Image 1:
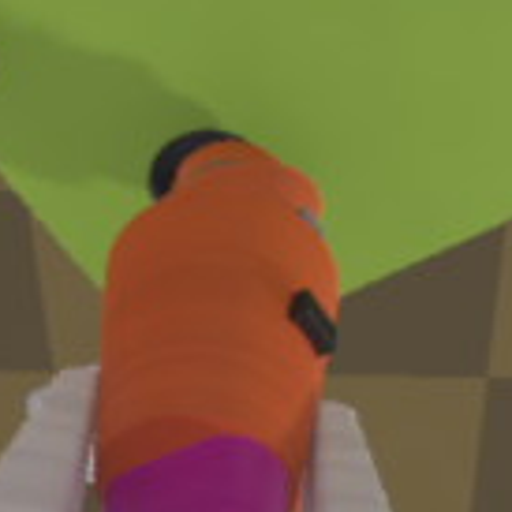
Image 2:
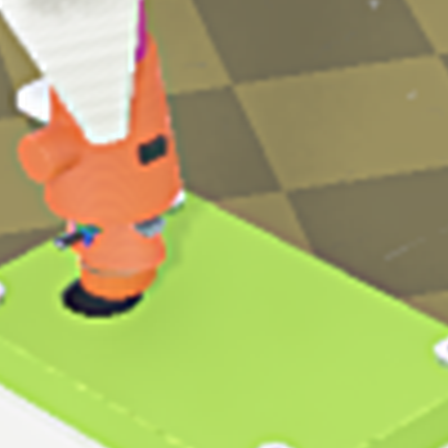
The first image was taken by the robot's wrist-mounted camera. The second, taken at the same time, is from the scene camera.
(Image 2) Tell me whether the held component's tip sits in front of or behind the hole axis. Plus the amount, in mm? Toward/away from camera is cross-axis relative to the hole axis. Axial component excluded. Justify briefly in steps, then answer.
Image 2: tip at (118, 278), hole at (102, 295)
Image 1: tip at (233, 190), hole at (211, 185)
Let g be the gap along the axis, d the offset away from image 2's camera, and s the offset to the right in image 2
s ≈ 2.6 mm
In image 2 it looks 2.4 mm out along the axis: 0.84 g + 0.54 d = 2.4
In image 1 it looks 2.2 mm across the axis (right is positive): -1.0 d + 0.02 s = 2.2
Solving: g = 4.2 mm, d = -2.1 mm
Final answer: 2.1 mm in front
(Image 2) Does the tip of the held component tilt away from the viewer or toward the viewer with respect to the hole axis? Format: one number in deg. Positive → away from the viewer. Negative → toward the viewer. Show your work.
If it were straight, the held component would be seen about 57° from end-on
It's seen about 58° from end-on
Its tail end leans 58 - 57 = 1° away from the viewer, so its tip points toward the viewer
Final answer: -1
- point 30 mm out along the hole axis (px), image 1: (185, 384)
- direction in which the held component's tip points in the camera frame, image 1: [0.09, -0.65, 0.76]
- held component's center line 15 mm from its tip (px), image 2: (113, 192)
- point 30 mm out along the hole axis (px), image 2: (92, 125)
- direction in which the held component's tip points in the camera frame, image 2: [0.07, 0.81, 0.58]
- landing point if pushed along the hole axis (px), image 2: (119, 301)
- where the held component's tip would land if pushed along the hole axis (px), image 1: (236, 166)
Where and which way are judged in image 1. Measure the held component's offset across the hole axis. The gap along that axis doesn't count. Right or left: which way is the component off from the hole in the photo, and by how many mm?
Right, 2.3 mm
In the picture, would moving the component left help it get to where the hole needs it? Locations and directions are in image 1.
Yes
